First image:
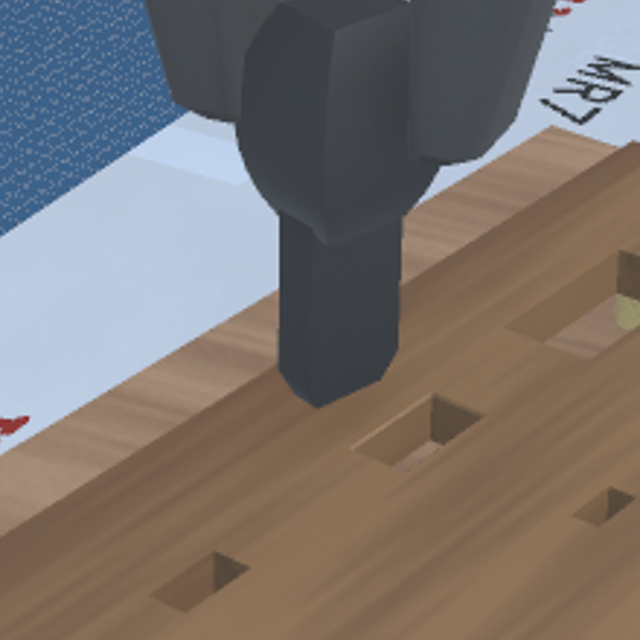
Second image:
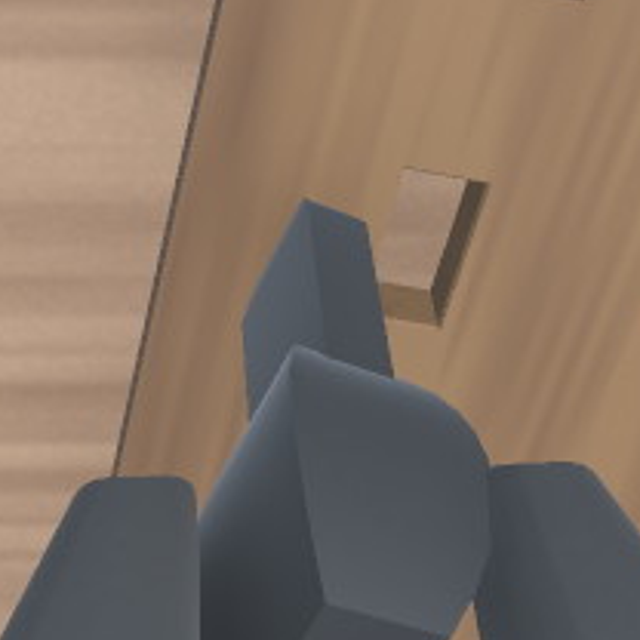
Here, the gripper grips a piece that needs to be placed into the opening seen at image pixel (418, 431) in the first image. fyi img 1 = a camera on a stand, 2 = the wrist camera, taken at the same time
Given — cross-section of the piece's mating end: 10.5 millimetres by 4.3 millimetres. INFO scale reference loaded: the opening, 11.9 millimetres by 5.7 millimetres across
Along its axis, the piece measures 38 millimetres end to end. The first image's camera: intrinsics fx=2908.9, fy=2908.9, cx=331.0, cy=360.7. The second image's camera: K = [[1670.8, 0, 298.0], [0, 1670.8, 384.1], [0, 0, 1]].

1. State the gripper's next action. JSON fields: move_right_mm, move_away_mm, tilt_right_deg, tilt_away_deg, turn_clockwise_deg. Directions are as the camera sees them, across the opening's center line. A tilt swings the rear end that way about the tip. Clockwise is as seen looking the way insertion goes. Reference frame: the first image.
{"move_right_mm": 7.3, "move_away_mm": -4.7, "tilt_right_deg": 0, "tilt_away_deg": 2, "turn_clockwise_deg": -11}
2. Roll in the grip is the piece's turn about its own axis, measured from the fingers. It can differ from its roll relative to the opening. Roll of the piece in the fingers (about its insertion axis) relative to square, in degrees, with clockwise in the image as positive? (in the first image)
25.4°
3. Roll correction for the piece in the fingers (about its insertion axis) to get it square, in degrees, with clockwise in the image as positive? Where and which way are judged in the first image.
-25.4°
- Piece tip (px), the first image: (338, 387)
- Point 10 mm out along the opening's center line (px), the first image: (421, 333)
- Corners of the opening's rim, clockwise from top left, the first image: (351, 448), (431, 393), (483, 414), (404, 470)
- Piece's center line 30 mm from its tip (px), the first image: (344, 89)
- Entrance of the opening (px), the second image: (421, 251)
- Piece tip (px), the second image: (300, 248)
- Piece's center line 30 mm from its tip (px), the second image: (337, 561)
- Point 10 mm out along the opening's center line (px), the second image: (437, 334)
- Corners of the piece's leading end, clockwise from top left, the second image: (302, 197), (344, 212), (297, 297), (256, 283)
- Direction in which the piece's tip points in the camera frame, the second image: [-0.07, -0.62, 0.78]
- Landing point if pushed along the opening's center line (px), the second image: (299, 236)
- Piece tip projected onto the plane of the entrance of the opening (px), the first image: (337, 402)
